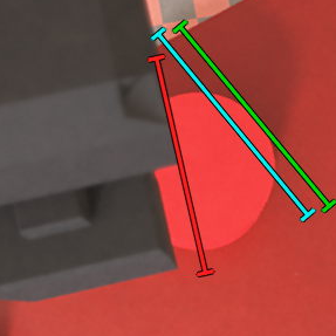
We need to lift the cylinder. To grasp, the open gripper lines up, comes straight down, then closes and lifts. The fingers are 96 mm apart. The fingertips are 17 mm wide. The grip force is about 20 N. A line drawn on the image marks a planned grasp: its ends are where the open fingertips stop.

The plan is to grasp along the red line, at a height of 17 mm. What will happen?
It's held firmly, and lifts cleanly.
